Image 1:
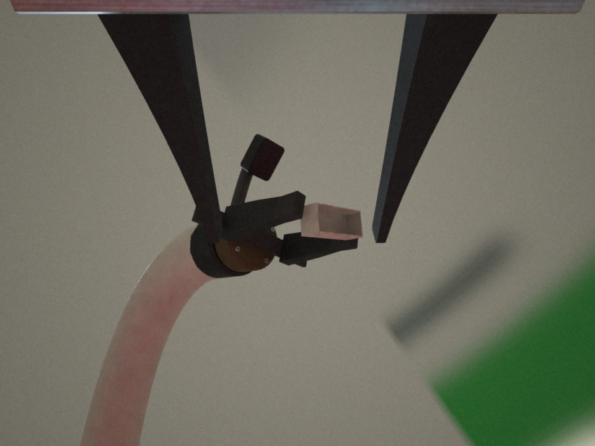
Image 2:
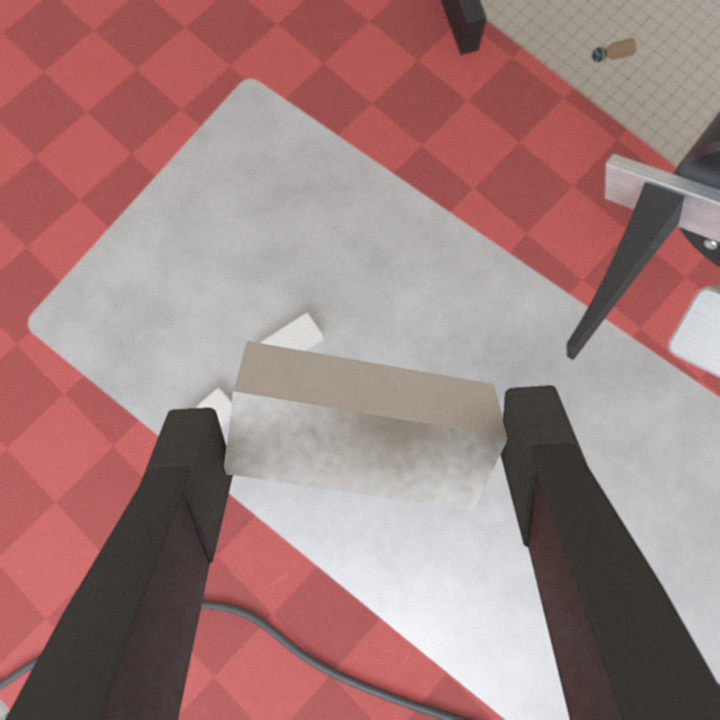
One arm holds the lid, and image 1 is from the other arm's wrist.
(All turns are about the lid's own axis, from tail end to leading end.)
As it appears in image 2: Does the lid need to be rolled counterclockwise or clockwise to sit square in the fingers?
Counterclockwise
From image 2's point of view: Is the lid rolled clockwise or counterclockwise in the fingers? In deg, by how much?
17° clockwise
